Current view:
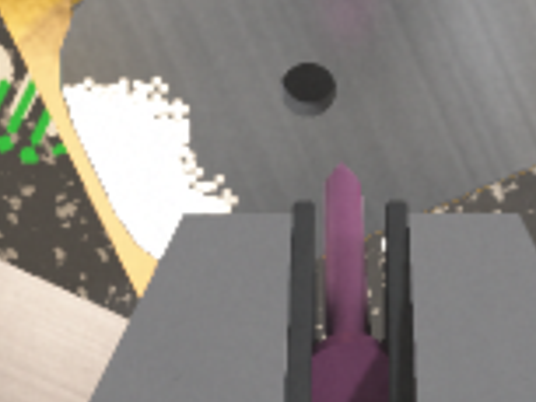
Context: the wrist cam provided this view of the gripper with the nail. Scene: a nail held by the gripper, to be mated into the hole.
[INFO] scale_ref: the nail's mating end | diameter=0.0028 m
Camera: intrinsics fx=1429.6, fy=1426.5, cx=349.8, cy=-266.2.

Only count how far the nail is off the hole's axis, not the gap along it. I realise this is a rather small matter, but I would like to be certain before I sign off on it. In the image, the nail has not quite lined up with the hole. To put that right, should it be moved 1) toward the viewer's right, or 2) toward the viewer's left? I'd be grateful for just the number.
2

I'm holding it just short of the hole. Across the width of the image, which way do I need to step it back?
To the left.

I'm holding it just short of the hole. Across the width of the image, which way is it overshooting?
To the right.
